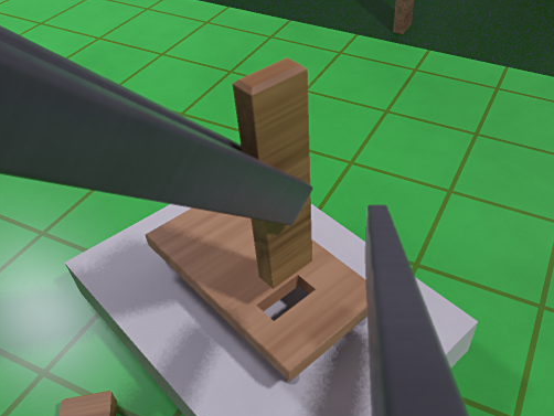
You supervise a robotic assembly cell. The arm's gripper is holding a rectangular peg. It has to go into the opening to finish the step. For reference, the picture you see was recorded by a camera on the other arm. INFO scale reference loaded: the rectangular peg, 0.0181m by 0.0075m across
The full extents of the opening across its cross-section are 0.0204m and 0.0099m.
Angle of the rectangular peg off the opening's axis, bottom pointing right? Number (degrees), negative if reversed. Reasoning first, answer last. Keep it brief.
Bottom at (286, 271)
50 mm back along its center line: (277, 155)
If it were straight, that would be at (277, 155)
The difference has a component of 0.1 px left
At about 3.56 px/mm, that's 0.1 / 3.56 = 0.0 mm
Its rear end leans asin(0.0 / 50) = 0° that way
Answer: 0

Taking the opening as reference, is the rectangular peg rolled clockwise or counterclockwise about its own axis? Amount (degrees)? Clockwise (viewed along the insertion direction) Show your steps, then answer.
Across its bottom, its midline runs from (269, 283) to (302, 259)
Matched to the opening, that would run from (269, 283) to (302, 259)
So it's rolled about 0°
Answer: 0°

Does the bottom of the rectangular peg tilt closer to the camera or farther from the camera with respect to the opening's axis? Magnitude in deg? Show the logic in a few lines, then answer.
If it were straight, the rectangular peg would be seen about 41° from end-on
It's seen about 41° from end-on
Its rear end leans 41 - 41 = 0°
Answer: 0°
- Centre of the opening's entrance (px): (286, 297)
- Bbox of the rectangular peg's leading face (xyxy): [264, 255, 307, 287]
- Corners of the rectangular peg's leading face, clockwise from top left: (264, 279), (298, 255), (307, 263), (273, 287)
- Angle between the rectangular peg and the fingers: 45°
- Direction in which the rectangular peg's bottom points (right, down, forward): [-0.01, 0.69, 0.72]

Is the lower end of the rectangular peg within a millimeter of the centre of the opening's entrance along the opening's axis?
No
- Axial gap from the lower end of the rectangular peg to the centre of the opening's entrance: 14.0 mm
